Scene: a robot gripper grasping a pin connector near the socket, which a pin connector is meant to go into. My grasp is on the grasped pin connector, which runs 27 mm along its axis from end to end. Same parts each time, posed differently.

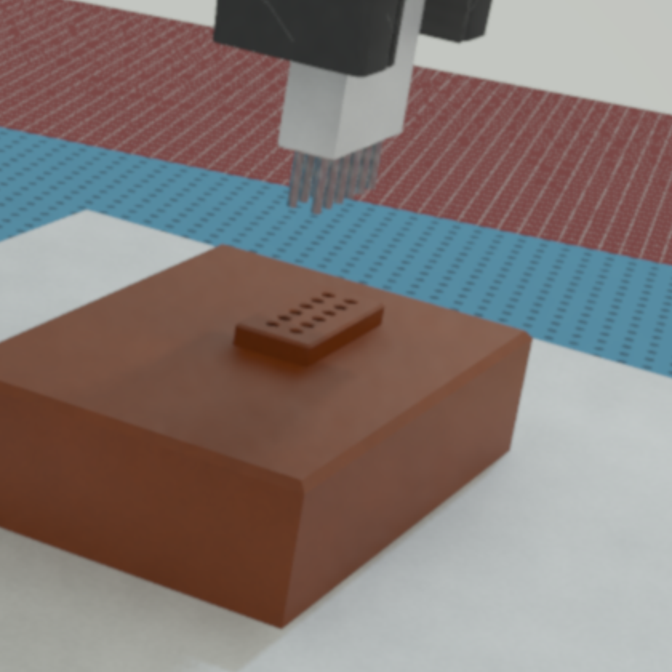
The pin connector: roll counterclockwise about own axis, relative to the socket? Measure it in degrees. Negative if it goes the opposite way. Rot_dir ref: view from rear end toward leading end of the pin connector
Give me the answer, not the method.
0
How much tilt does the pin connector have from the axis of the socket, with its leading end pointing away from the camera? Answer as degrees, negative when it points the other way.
0
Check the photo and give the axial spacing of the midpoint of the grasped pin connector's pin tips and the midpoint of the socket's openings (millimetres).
16.4

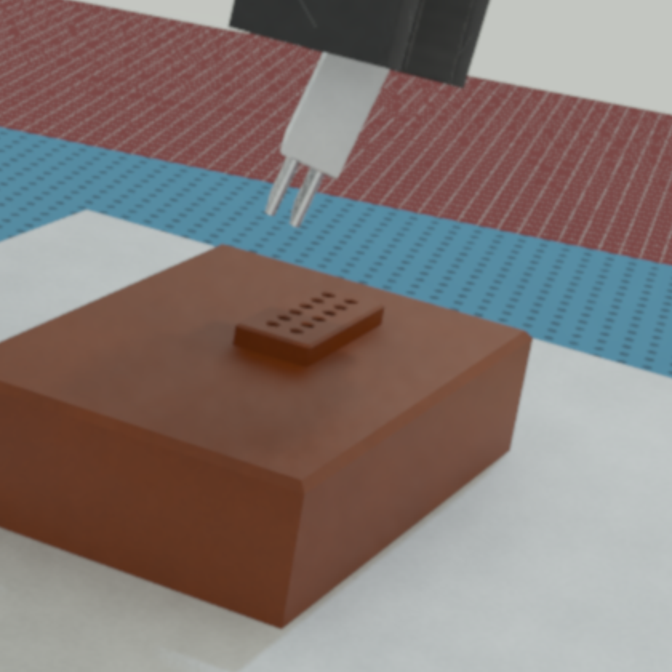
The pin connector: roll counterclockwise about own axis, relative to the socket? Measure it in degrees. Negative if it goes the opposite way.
22
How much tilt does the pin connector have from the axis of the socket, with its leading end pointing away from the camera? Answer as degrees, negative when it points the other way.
-7
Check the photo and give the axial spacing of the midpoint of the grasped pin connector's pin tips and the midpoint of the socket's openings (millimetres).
14.5
